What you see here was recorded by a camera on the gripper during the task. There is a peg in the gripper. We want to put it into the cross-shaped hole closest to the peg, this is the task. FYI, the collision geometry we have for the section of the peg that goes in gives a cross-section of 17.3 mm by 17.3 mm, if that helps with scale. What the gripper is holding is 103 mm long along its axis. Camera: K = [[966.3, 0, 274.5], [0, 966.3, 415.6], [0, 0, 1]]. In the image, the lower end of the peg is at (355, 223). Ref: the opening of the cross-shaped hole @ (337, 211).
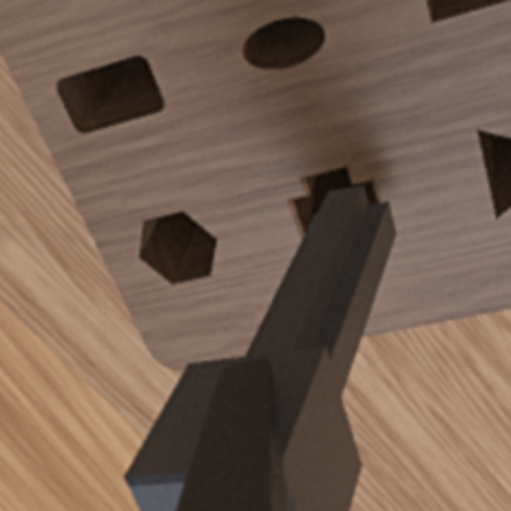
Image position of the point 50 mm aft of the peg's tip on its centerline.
(305, 343)
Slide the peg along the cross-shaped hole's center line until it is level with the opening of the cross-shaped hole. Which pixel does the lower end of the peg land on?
(359, 199)
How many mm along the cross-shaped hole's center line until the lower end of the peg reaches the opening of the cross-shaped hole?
12 mm
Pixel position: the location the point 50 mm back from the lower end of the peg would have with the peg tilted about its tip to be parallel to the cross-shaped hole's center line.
(333, 353)
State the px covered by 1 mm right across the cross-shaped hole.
4.2
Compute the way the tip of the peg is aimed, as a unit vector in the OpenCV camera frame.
[0.25, -0.60, 0.76]
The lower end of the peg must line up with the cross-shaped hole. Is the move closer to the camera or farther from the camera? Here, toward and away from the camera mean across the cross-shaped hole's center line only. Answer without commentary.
farther
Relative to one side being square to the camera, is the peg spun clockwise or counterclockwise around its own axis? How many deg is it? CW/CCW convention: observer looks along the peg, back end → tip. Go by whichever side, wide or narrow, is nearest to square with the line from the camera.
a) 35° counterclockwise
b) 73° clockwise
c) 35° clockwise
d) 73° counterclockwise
a
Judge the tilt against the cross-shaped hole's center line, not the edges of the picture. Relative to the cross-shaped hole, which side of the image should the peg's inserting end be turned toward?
Left
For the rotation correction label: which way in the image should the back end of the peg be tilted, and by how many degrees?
Right, 6°
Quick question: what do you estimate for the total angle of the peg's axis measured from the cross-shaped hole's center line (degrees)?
6°
